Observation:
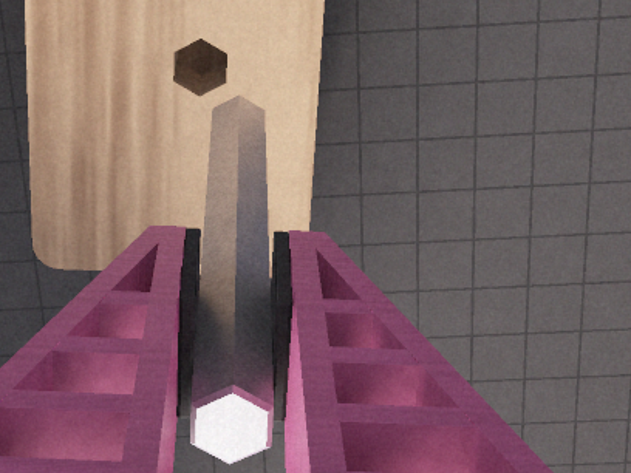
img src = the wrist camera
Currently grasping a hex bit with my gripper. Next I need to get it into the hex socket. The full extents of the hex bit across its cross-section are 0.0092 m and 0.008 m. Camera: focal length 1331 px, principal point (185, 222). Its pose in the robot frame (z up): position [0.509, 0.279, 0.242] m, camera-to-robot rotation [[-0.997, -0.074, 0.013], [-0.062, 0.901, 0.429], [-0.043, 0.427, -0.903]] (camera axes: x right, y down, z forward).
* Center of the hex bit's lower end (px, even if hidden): (238, 122)
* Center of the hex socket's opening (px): (200, 67)
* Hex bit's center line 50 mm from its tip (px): (234, 271)
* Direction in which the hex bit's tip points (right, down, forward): [0.04, -0.42, 0.90]
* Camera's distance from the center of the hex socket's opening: 22.0 cm
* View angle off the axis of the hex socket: 19 degrees
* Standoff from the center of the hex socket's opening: 17.1 mm
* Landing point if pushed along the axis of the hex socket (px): (238, 84)

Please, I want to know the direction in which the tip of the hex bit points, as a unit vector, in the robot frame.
[0.00, 0.00, -1.00]

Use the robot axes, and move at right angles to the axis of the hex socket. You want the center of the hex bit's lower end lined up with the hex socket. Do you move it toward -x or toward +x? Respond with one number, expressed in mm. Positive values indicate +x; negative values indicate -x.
6.5

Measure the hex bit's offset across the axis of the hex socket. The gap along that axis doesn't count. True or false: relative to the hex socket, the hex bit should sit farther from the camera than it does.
False

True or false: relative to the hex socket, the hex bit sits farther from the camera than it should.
True

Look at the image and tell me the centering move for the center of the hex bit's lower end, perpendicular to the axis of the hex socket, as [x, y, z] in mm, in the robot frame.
[6.5, -2.5, 0.0]

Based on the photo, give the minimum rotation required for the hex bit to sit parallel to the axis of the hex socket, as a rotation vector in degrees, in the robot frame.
[0, 0, 0]

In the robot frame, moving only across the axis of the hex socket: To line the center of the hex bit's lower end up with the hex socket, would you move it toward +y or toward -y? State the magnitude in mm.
-y, 2.5 mm

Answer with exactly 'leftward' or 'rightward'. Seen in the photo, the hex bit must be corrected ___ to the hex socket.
leftward

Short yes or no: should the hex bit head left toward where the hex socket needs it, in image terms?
Yes

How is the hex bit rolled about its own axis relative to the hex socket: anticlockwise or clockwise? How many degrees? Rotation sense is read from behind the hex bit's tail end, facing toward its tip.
0 degrees
